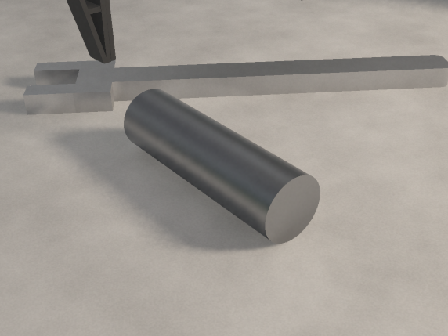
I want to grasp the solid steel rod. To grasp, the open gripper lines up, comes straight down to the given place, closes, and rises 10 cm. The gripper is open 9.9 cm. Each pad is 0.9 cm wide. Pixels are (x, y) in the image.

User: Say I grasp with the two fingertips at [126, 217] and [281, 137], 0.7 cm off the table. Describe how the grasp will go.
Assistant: It's held firmly, and lifts cleanly.
